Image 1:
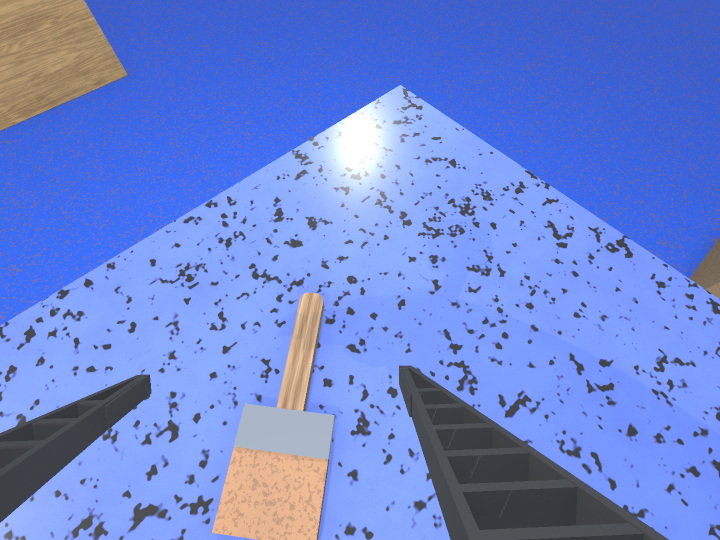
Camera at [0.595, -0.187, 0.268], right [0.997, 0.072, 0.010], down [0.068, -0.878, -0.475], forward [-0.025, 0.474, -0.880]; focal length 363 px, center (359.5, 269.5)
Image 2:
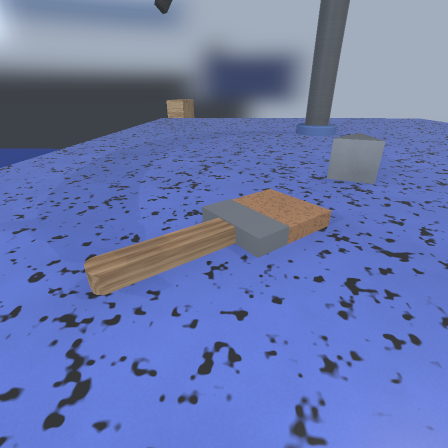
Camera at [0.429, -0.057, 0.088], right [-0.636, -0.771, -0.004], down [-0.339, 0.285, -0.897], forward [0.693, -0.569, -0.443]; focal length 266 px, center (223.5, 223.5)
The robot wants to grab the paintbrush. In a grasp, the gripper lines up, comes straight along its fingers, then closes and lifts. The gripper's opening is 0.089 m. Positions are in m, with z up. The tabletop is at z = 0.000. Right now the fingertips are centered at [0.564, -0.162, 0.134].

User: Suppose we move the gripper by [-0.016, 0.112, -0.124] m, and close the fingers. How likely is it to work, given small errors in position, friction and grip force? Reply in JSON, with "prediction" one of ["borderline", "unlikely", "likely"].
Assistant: {"prediction": "unlikely"}

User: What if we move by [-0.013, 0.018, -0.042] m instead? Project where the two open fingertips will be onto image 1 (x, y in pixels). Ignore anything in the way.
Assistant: [179, 359] and [363, 353]

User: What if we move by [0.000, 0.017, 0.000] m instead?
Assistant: [166, 337] and [399, 330]

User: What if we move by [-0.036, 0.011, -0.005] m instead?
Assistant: [77, 349] and [307, 341]

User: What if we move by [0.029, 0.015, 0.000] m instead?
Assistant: [240, 348] and [475, 340]

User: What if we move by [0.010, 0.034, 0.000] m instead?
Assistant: [205, 299] and [426, 292]

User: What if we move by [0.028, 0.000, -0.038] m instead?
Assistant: [255, 405] and [452, 398]

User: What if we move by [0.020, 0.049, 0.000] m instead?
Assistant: [237, 267] and [447, 261]
